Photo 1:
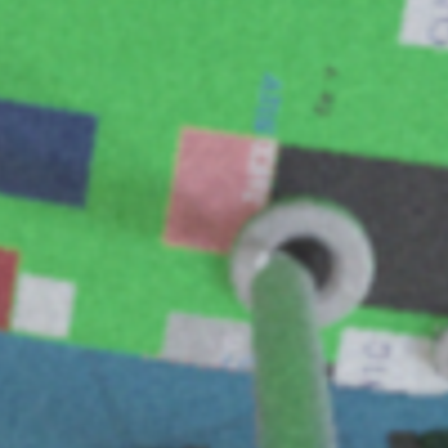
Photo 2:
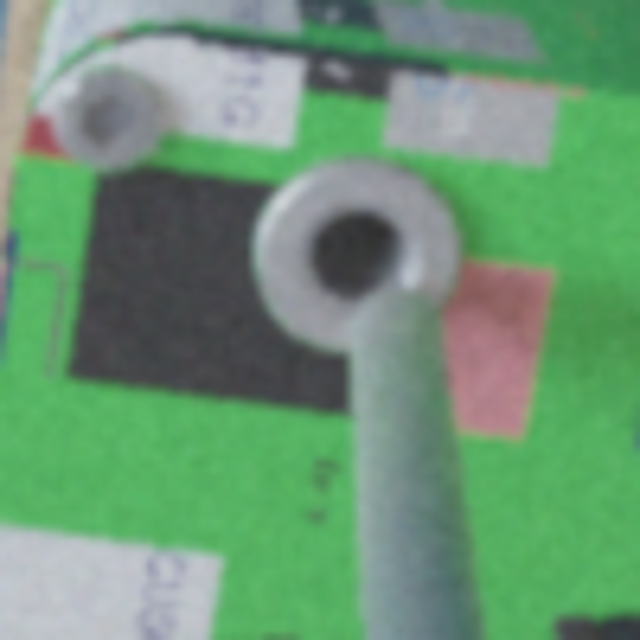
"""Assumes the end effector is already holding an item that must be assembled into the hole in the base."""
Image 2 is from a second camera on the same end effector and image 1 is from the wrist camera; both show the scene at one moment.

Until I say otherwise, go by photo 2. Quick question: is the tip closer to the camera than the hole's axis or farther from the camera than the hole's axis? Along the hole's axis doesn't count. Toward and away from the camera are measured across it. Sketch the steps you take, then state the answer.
Photo 2: tip at (391, 284), hole at (359, 260)
Photo 1: tip at (278, 255), hole at (300, 270)
Let g be the gap along the axis, d the offset away from photo 2's camera, and s the offset to the right in photo 2
s ≈ 1.7 mm
In photo 2 it looks 1.9 mm out along the axis: 0.31 g + 0.95 d - 0.02 s = 1.9
In photo 1 it looks -1.5 mm out along the axis: 0.4 g - 0.9 d + 0.15 s = -1.5
Solving: g = 0.1 mm, d = 2.0 mm
So: farther
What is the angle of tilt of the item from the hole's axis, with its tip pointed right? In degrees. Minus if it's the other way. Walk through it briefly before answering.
Tip at (391, 284)
30 mm back along its center line: (410, 475)
If it were straight, that would be at (431, 459)
The difference has a component of 24.1 px left
At about 19.26 px/mm, that's 24.1 / 19.26 = 1.3 mm
Its back end leans asin(1.3 / 30) = 2° that way, so its tip points right
So: 2
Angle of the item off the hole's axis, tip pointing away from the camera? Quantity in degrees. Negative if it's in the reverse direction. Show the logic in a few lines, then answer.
Tip at (391, 284)
30 mm back along its center line: (410, 475)
If it were straight, that would be at (431, 459)
The difference has a component of 11.5 px farther from the camera
At about 17.32 px/mm, that's 11.5 / 17.32 = 0.7 mm
Its back end leans asin(0.7 / 30) = 1° that way, so its tip points closer to the camera
So: -1
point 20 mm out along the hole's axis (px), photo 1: (302, 367)
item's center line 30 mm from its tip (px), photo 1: (291, 397)
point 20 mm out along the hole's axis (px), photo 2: (380, 367)
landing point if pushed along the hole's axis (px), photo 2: (391, 283)
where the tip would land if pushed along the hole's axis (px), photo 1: (278, 254)
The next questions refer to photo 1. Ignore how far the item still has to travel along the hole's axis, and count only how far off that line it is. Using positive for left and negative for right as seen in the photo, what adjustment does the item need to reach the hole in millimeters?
-2.0 mm
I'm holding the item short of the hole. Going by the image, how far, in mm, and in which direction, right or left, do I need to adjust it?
2.0 mm, right
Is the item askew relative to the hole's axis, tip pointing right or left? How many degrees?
left, 2°
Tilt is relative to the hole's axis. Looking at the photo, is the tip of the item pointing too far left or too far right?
It's pointing too far left.
